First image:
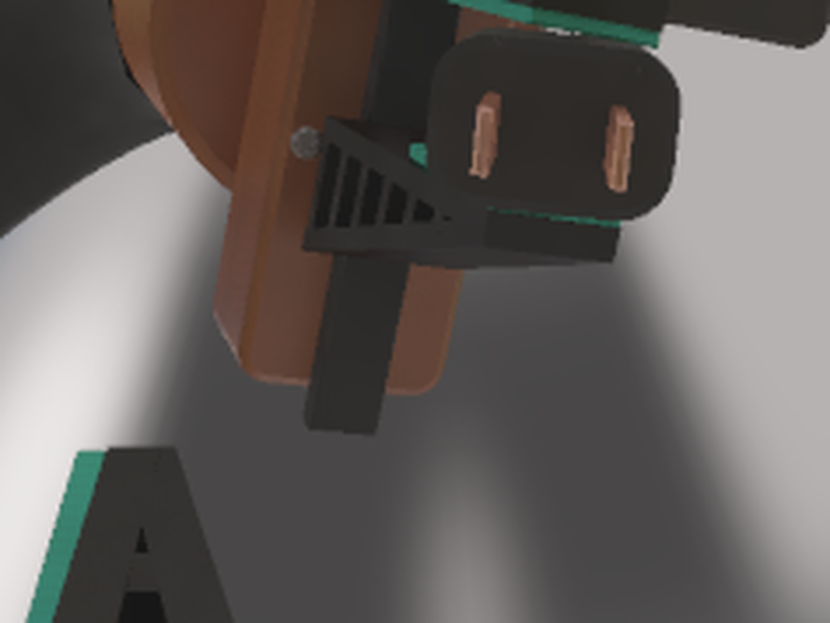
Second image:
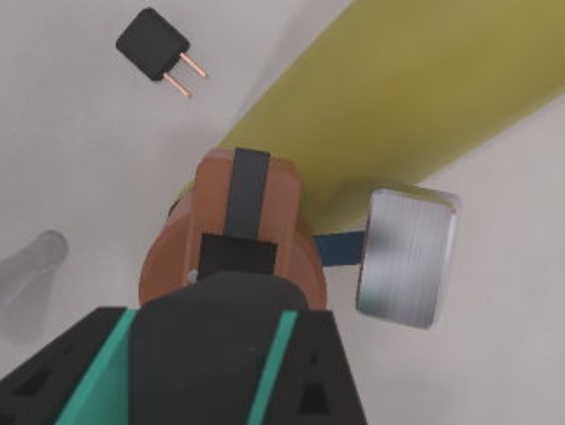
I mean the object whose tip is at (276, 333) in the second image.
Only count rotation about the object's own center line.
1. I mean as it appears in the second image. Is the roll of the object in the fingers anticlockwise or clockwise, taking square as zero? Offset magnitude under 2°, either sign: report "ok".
Clockwise

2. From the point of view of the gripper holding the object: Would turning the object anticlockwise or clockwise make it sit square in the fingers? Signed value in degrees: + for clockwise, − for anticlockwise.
-6
